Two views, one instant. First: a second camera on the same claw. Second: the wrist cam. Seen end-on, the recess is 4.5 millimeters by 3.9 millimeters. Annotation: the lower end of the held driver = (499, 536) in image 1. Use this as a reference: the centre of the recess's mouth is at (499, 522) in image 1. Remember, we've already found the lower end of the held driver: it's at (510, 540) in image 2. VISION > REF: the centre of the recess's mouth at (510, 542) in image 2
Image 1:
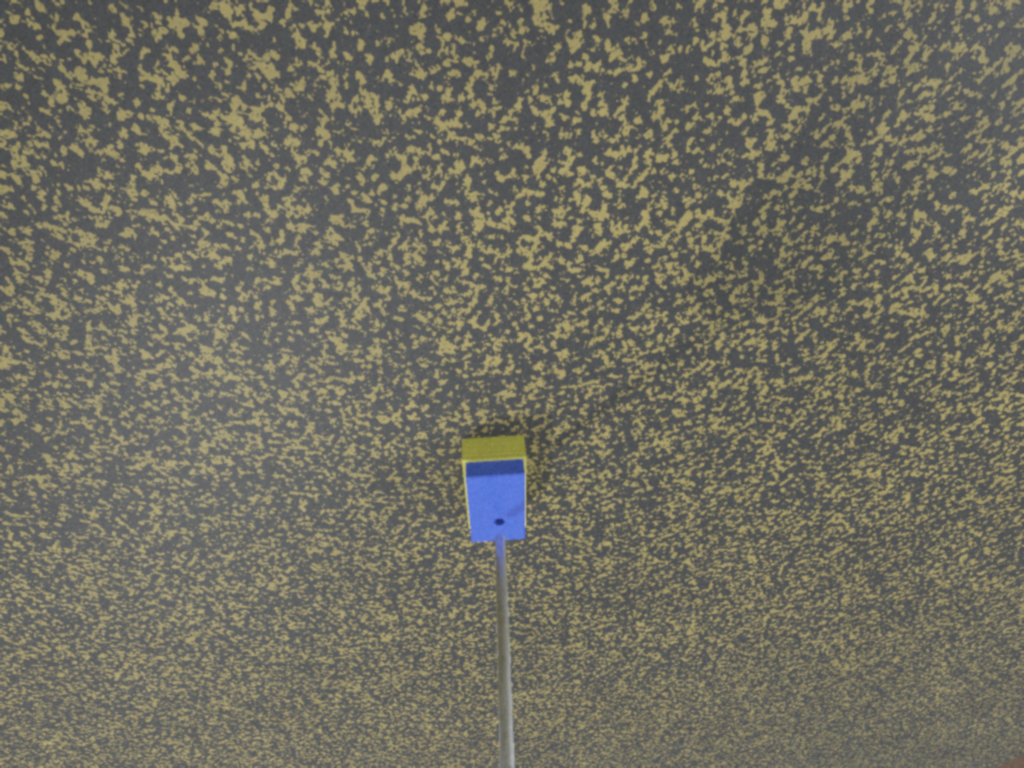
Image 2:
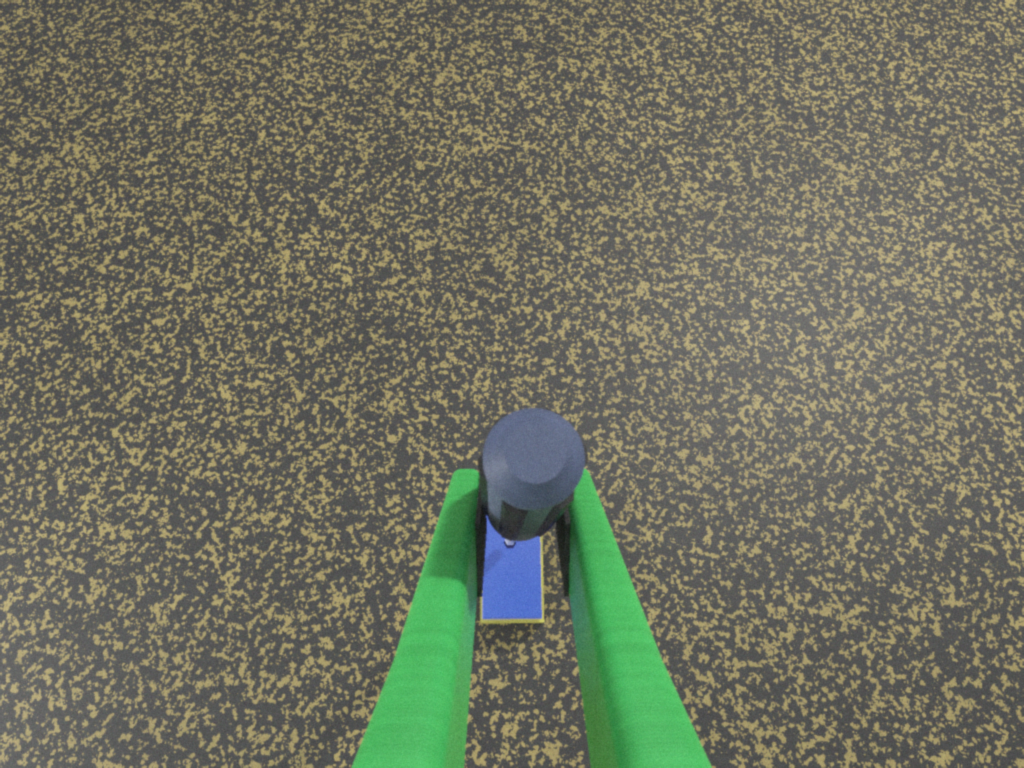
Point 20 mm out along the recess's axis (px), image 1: (502, 571)
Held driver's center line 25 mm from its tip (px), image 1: (501, 600)
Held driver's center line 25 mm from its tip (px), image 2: (512, 532)
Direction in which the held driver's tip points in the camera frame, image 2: [-0.03, 0.31, 0.95]
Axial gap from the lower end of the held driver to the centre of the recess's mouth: 6.2 mm
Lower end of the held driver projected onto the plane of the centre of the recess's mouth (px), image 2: (510, 542)
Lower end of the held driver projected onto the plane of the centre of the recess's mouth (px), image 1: (498, 521)
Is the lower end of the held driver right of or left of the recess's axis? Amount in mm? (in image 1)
0.1 mm left
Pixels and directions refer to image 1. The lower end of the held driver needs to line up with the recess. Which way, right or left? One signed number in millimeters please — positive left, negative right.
-0.1
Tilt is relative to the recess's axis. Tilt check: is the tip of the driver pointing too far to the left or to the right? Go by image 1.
right
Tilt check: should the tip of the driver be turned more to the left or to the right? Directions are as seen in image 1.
left
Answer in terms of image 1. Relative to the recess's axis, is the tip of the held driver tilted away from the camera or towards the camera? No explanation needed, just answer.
Away
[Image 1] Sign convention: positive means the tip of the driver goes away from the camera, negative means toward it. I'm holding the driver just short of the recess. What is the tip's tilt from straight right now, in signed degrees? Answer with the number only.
3
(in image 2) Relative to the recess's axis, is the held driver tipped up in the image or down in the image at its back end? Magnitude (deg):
3° down
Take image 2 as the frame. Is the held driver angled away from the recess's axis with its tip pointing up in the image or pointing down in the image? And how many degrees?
3° up
